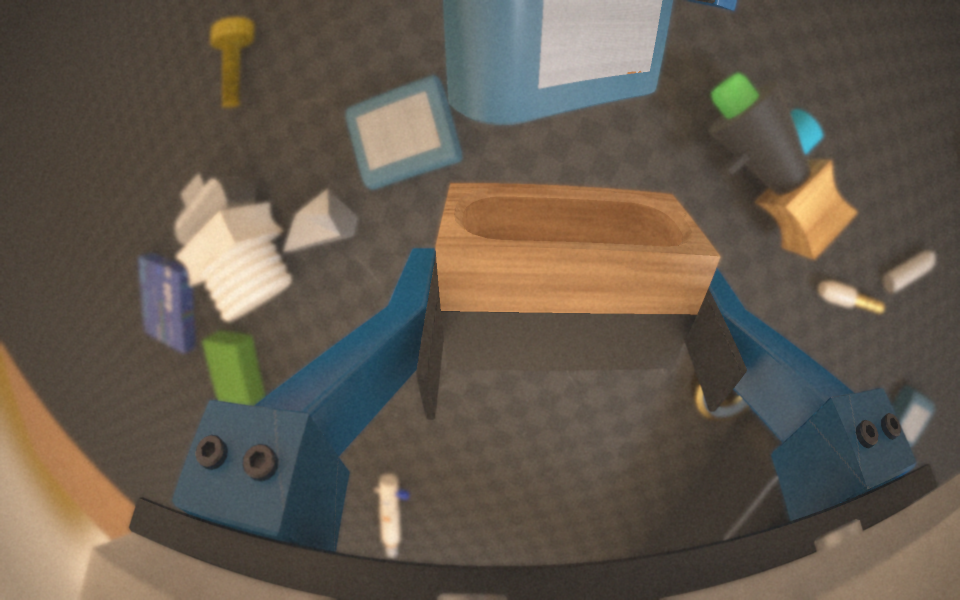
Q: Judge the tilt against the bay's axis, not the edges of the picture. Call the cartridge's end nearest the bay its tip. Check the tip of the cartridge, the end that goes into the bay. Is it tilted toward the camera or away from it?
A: Away from it

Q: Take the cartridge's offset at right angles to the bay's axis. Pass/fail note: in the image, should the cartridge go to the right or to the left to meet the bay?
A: To the right

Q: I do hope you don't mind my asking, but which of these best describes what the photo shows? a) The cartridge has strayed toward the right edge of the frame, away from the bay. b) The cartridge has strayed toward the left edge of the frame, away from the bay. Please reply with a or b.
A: b

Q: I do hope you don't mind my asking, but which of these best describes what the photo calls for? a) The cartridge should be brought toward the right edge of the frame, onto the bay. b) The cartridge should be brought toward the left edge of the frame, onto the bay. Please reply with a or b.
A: a

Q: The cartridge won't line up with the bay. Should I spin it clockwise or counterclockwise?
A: Spin it 35° clockwise.

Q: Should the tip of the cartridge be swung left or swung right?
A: It should be swung right.

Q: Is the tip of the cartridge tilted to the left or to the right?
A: The tip is tilted to the left.

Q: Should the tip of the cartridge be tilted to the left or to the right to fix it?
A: The tip should be tilted to the right.
